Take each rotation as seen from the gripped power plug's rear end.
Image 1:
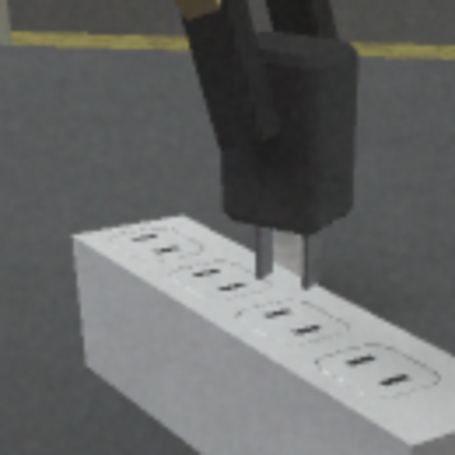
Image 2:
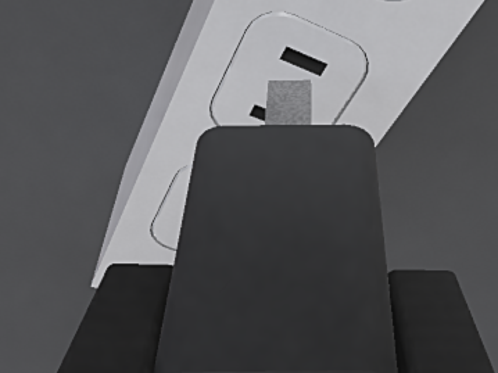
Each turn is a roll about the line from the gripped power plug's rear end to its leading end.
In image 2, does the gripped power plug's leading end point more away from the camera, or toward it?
away
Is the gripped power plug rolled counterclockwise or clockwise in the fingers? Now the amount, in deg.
counterclockwise, 4°
